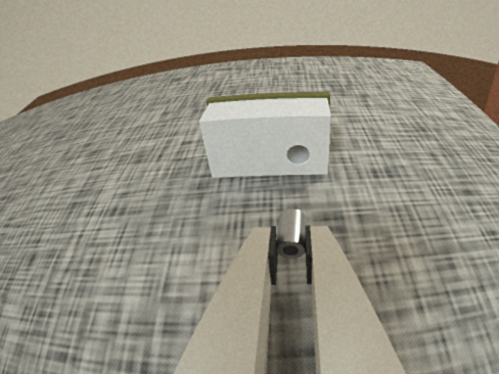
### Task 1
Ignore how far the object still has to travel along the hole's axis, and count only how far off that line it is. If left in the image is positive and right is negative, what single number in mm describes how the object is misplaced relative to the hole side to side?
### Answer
+2.9 mm
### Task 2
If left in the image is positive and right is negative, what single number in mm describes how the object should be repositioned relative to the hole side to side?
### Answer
-2.9 mm
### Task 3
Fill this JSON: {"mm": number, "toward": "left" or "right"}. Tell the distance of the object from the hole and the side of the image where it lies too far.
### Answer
{"mm": 2.9, "toward": "left"}
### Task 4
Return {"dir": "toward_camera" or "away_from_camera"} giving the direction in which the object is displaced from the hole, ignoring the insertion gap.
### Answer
{"dir": "toward_camera"}
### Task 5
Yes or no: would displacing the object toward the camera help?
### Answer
No
